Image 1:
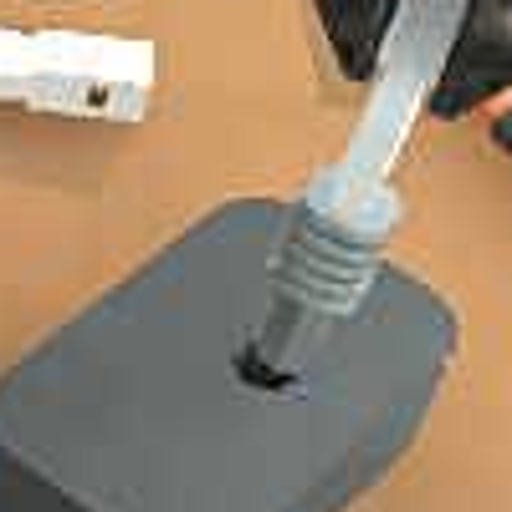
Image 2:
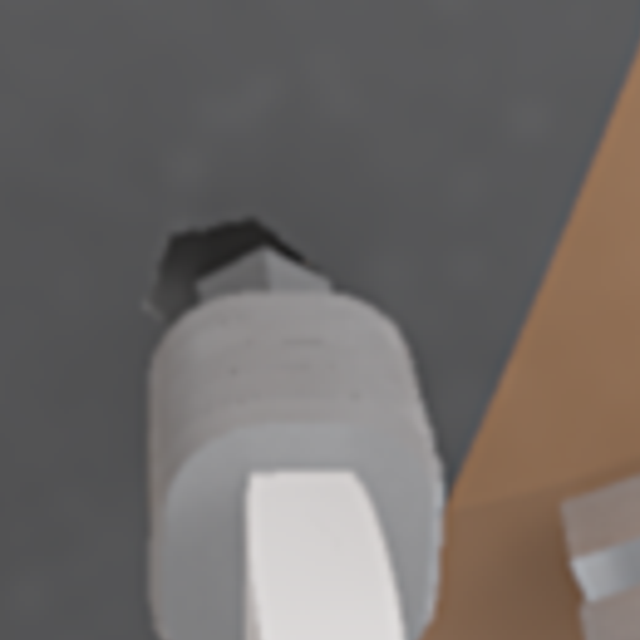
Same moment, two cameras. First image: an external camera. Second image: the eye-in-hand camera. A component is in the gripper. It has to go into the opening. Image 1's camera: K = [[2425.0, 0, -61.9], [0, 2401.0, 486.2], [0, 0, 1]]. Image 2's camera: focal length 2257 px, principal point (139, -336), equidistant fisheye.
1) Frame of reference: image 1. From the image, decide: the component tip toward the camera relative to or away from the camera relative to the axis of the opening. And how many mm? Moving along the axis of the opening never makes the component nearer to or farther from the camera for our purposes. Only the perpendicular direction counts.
toward, 0.1 mm
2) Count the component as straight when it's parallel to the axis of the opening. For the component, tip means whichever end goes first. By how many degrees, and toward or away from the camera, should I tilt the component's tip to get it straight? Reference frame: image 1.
8.8 degrees, away from the camera.
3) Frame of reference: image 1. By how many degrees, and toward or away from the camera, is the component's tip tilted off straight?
8.8 degrees, toward the camera.
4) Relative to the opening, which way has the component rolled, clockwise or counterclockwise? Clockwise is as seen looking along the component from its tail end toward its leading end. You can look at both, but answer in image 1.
counterclockwise
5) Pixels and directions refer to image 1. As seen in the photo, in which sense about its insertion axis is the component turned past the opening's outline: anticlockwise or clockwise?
anticlockwise
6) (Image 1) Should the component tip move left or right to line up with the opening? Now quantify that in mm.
left, 2.0 mm
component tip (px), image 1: (281, 357)
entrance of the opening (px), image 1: (264, 366)
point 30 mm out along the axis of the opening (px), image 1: (313, 224)
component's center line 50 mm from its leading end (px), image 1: (401, 87)
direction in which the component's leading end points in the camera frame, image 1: [-0.25, 0.73, 0.64]
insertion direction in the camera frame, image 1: [-0.14, 0.66, 0.74]
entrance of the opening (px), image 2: (230, 288)
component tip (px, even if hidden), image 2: (262, 313)
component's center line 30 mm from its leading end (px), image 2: (297, 559)
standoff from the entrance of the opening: 3.0 mm
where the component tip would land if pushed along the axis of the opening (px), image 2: (261, 287)
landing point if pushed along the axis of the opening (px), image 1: (276, 370)
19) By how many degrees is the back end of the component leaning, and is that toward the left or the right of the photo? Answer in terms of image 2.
3.0°, toward the right.
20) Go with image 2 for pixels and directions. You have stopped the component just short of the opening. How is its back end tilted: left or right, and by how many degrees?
Right, 3.0°
